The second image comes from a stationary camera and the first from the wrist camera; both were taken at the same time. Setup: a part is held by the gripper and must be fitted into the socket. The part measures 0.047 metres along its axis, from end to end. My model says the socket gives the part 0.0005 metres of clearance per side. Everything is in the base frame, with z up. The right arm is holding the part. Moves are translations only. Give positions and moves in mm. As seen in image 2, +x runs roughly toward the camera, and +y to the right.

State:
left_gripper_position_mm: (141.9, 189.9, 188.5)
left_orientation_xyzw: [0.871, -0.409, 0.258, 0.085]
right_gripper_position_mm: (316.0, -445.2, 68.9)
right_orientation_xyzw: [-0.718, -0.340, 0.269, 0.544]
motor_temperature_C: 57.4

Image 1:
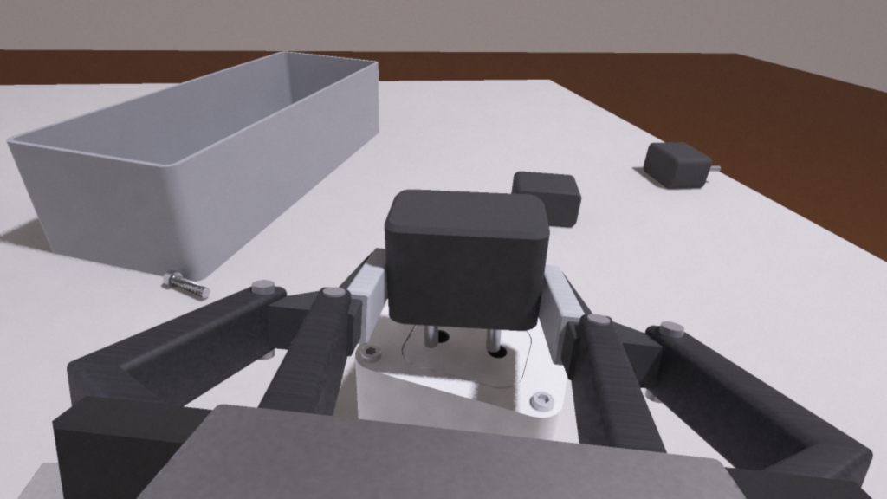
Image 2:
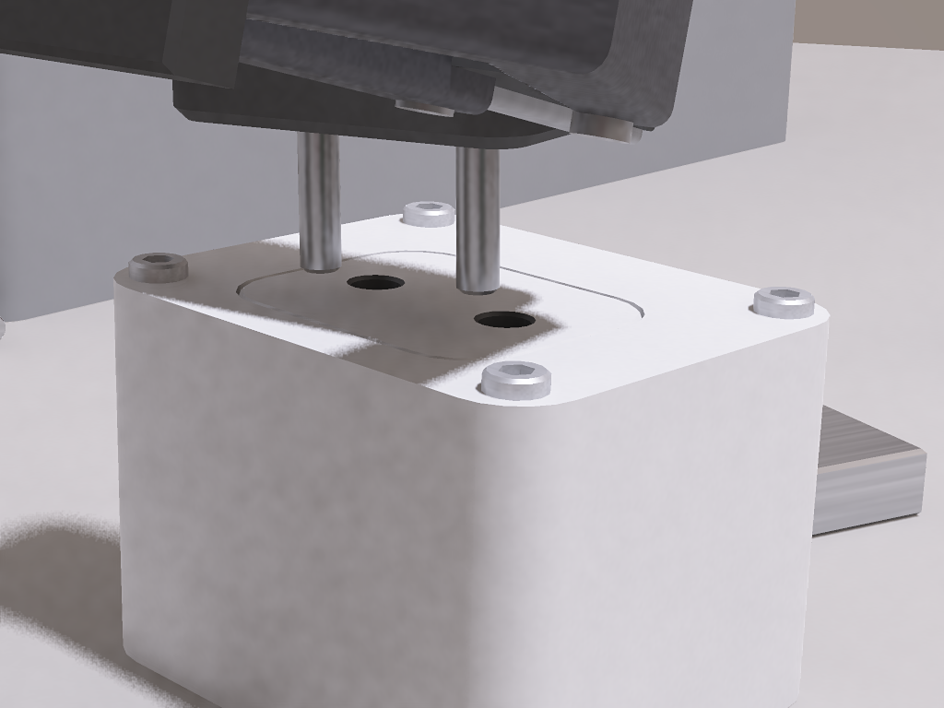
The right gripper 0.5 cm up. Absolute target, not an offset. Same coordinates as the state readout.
(316.0, -445.2, 73.9)
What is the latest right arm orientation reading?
[-0.718, -0.340, 0.269, 0.544]
